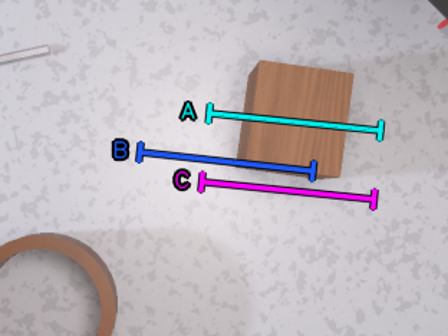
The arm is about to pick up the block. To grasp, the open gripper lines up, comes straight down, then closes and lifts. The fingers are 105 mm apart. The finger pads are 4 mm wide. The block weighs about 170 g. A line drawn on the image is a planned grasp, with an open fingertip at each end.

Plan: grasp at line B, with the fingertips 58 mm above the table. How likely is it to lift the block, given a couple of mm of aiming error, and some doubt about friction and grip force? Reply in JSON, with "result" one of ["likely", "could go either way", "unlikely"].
{"result": "unlikely"}
